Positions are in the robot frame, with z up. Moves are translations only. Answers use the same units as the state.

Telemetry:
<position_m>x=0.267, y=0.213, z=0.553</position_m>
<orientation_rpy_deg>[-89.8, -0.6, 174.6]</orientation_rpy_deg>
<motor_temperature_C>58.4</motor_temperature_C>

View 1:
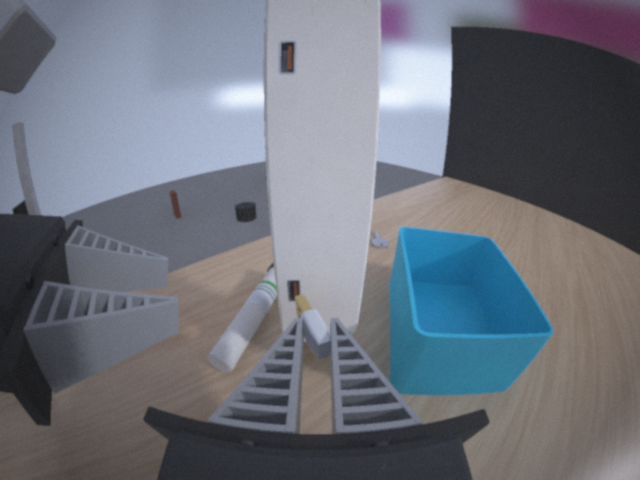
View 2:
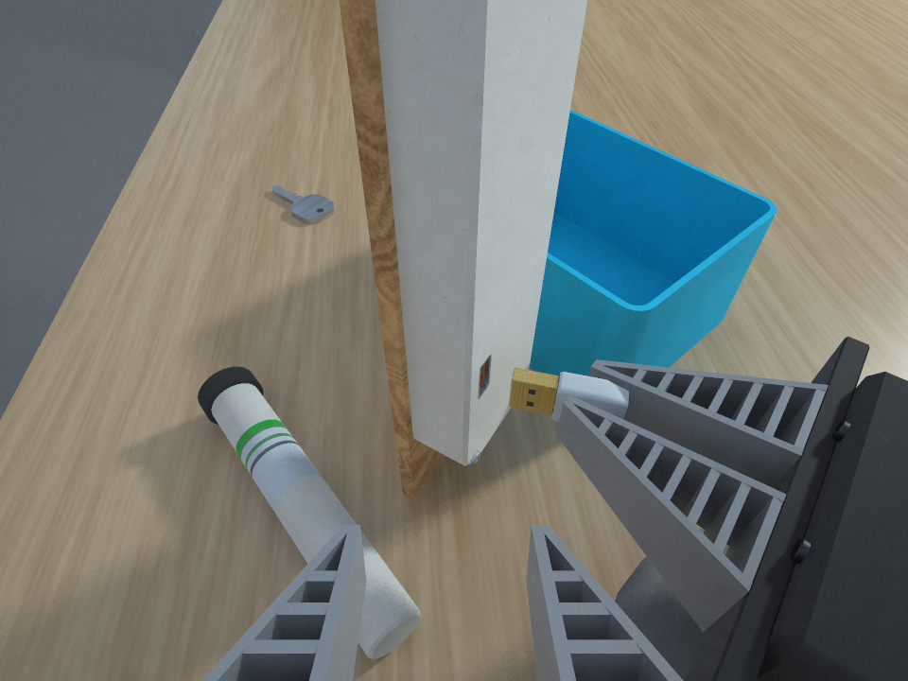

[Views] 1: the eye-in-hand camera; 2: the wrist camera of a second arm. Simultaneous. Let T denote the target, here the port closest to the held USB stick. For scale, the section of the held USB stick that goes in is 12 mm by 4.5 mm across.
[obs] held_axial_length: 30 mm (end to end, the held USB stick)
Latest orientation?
[-89.8, -0.6, 174.6]
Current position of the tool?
x=0.267, y=0.213, z=0.553
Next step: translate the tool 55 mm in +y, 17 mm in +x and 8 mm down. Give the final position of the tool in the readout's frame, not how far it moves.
x=0.284, y=0.268, z=0.545
